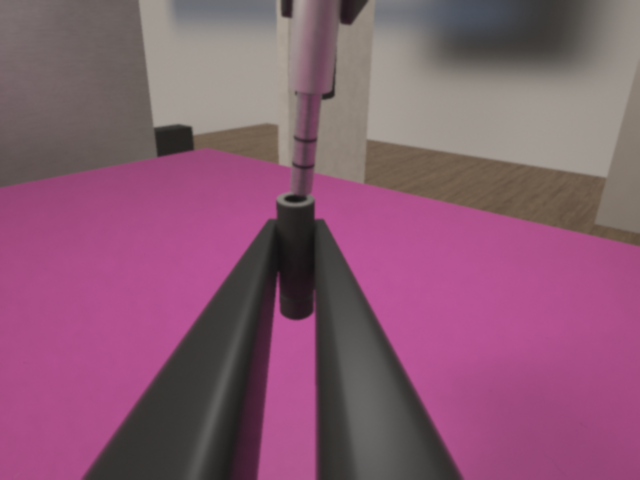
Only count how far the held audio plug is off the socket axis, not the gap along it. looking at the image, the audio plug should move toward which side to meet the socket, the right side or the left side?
the left side
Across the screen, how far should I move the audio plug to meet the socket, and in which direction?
1.5 mm to the left
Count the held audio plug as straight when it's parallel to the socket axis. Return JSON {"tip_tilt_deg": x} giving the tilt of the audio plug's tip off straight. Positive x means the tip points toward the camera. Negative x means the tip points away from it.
{"tip_tilt_deg": -7}
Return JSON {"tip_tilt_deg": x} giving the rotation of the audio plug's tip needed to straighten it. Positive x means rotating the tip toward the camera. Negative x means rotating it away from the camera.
{"tip_tilt_deg": 7}
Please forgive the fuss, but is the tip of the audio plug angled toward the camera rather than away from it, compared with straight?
No
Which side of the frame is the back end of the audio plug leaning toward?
Right
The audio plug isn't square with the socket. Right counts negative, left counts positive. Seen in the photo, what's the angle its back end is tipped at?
-5°
